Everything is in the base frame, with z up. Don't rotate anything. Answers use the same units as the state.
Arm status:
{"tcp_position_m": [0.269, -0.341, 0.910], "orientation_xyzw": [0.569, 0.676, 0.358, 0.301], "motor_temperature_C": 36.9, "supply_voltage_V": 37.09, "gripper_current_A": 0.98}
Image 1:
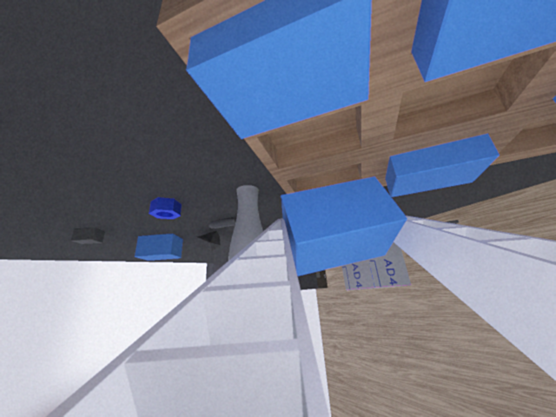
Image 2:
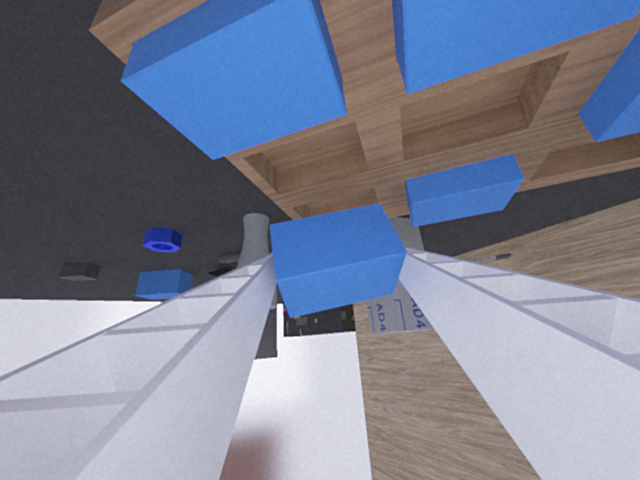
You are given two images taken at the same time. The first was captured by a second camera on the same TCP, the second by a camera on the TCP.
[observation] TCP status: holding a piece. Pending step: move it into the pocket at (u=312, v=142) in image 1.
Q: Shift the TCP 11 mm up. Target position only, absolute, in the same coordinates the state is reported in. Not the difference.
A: [0.269, -0.341, 0.921]
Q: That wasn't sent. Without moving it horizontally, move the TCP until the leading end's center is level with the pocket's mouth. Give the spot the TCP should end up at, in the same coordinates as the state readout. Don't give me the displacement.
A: [0.269, -0.341, 0.878]
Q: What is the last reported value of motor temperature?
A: 36.9 C
